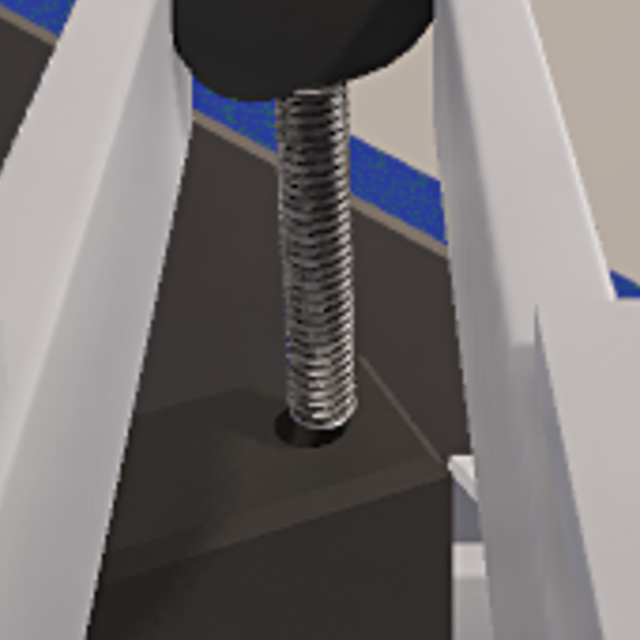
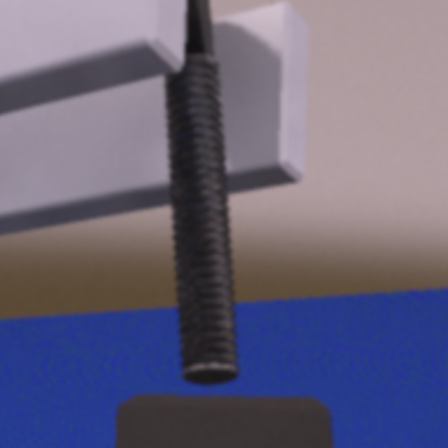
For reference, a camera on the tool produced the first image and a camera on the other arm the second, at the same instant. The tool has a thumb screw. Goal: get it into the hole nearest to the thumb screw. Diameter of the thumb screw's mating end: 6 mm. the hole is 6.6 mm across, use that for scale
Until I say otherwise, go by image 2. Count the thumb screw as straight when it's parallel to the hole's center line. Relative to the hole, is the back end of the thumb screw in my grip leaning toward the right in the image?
No
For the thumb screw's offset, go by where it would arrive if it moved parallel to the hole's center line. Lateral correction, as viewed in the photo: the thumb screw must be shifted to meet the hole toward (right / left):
Right
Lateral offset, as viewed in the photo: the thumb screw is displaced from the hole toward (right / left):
Left
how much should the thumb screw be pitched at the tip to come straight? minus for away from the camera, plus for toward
-4°
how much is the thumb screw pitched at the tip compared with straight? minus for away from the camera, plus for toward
+4°
